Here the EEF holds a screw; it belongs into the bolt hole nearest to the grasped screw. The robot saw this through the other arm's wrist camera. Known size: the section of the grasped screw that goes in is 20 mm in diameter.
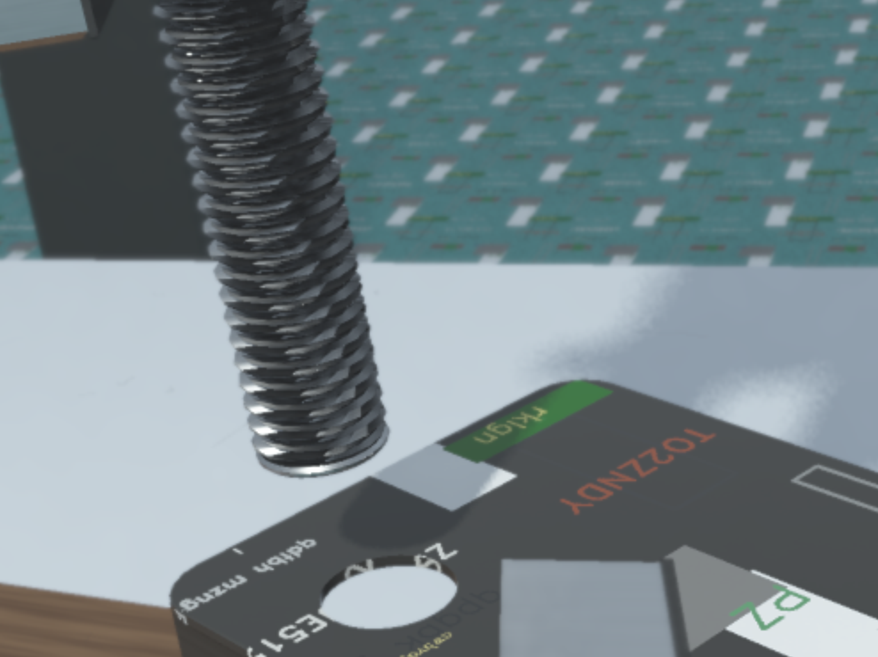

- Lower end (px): (323, 447)
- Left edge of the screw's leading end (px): (260, 458)
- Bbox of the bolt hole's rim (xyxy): [319, 555, 457, 628]
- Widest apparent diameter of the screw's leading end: 126 px
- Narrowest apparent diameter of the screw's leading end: 55 px
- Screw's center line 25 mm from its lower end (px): (289, 284)
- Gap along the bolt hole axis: 23.1 mm
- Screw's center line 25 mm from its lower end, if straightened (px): (295, 284)
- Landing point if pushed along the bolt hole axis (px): (346, 584)
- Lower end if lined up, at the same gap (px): (367, 452)
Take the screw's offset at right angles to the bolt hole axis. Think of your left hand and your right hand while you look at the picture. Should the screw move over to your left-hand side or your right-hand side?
It should move over to the right-hand side.
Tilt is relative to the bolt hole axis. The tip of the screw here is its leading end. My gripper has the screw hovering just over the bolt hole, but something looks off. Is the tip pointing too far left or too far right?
Too far right.
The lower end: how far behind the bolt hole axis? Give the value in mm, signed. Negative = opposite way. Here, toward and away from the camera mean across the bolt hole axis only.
+3.7
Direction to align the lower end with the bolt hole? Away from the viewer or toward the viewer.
Toward
